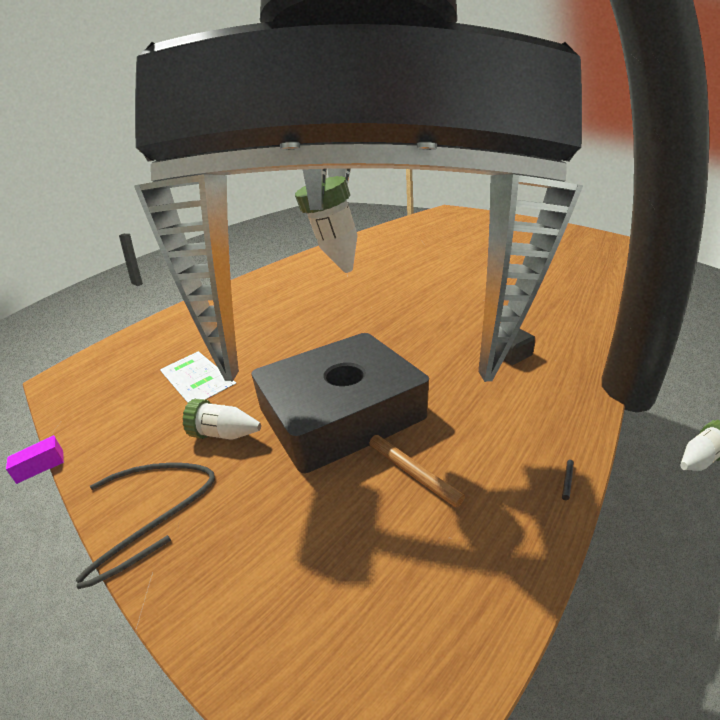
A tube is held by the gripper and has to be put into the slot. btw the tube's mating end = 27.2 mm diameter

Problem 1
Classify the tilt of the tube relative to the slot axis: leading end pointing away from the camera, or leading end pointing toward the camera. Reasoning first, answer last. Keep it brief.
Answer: If it were straight, the tube would be seen about 71° from end-on
It's seen about 63° from end-on
Its tail end leans 71 - 63 = 8° toward the camera, so its leading end points away from the camera
Answer: Away

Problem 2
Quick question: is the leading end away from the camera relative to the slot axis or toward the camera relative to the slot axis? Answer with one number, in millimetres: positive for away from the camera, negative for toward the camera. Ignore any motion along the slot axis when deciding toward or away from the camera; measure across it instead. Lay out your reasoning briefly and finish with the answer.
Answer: Leading end at [348, 270], slot at [344, 373]
Gap along the axis ≈ 89.0 mm
Pushed straight in, it lands at [356, 375]
Its miss has a component of 2.4 px toward the camera
Scale that way ≈ 0.68 px/mm
Offset = 2.4 / 0.68 = 3.5 mm
Answer: -3.5

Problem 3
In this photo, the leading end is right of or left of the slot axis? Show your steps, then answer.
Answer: Leading end at [348, 270], slot at [344, 373]
Gap along the axis ≈ 89.0 mm
Pushed straight in, it lands at [356, 375]
Its miss has a component of 12.1 px right
Scale that way ≈ 1.23 px/mm
Offset = 12.1 / 1.23 = 9.8 mm
Answer: Right

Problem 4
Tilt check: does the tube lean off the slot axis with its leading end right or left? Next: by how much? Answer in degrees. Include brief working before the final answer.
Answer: Leading end at [348, 270]
50 mm back along its center line: [326, 206]
If it were straight, that would be at [342, 200]
The difference has a component of 16.4 px left
At about 1.53 px/mm, that's 16.4 / 1.53 = 10.7 mm
Its tail end leans asin(10.7 / 50) = 12° that way, so its leading end points right
Answer: Right, 12°

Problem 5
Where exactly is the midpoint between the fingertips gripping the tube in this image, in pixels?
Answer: [327, 211]

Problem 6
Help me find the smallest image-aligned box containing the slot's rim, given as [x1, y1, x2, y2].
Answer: [325, 363, 363, 384]

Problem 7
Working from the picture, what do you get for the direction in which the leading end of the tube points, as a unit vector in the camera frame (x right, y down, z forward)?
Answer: [0.27, 0.72, 0.64]

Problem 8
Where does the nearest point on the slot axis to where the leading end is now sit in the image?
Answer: [334, 270]
